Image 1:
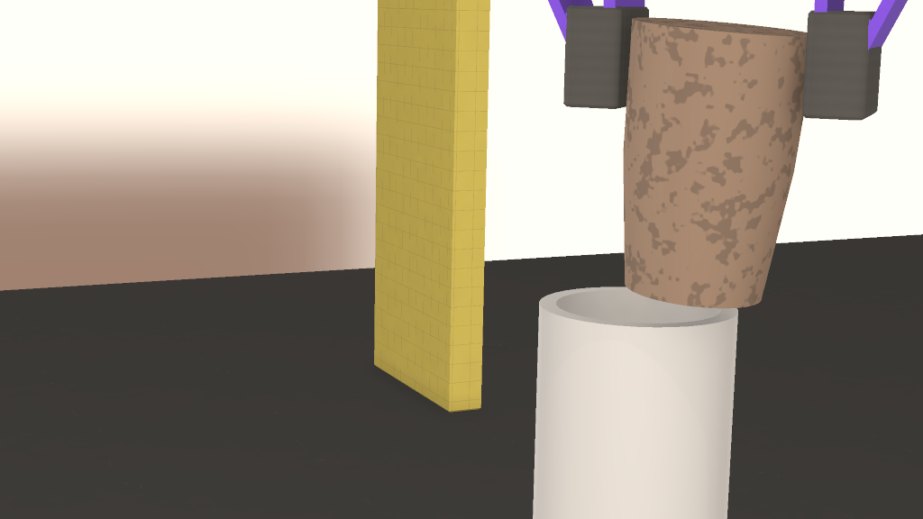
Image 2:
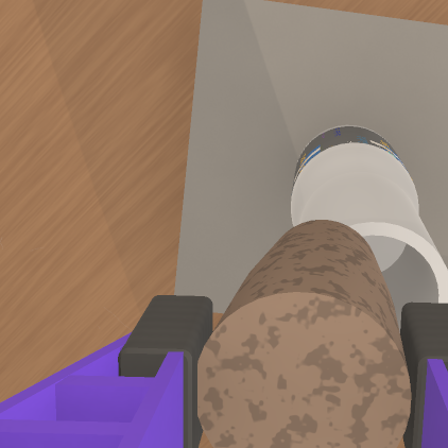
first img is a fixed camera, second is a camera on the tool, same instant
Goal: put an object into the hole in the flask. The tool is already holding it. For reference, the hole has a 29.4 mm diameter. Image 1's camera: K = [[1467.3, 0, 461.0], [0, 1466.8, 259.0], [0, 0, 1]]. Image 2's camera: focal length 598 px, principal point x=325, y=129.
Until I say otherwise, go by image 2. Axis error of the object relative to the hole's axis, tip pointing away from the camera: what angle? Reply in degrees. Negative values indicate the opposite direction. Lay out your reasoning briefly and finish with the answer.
If it were straight, the object would be seen about 23° from end-on
It's seen about 22° from end-on
Its tail end leans 23 - 22 = 1° toward the camera, so its tip points away from the camera
=> 1
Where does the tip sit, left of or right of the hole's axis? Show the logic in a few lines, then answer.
Tip at x=322, y=272, hole at x=373, y=298
Gap along the axis ≈ 5.3 mm
Pushed straight in, it lands at x=322, y=262
Its miss has a component of 46.1 px left
Scale that way ≈ 4.51 px/mm
Offset = 46.1 / 4.51 = 10.2 mm
=> Left
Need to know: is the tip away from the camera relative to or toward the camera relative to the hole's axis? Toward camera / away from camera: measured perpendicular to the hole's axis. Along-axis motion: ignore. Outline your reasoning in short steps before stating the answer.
Image 2: tip at x=322, y=272, hole at x=373, y=298
Image 1: tip at x=692, y=290, hole at x=637, y=305
Let g be the gap along the axis, d the offset away from image 2's camera, and s the offset to the right in image 2
s ≈ -10.2 mm
In image 2 it looks -7.1 mm out along the axis: 0.44 g + 0.9 d + 0.08 s = -7.1
In image 1 it looks 3.0 mm out along the axis: 0.98 g + 0.2 d + 0.02 s = 3.0
Solving: g = 5.2 mm, d = -9.5 mm
=> Toward
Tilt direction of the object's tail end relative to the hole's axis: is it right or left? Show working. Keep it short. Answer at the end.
Tip at x=322, y=272
30 mm back along its center line: x=310, y=342
If it were straight, that would be at x=324, y=347
The difference has a component of 13.0 px left
At about 6.16 px/mm, that's 13.0 / 6.16 = 2.1 mm
Its tail end leans asin(2.1 / 30) = 4° that way, so its tip points right
=> Left
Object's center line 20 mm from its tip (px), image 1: x=706, y=175
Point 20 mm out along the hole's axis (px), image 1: x=642, y=195
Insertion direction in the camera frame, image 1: [-0.02, 0.98, 0.17]
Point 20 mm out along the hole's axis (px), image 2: x=382, y=345
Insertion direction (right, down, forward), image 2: [-0.01, -0.17, 0.99]
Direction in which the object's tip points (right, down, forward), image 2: [0.06, -0.14, 0.99]
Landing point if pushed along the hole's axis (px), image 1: x=691, y=320
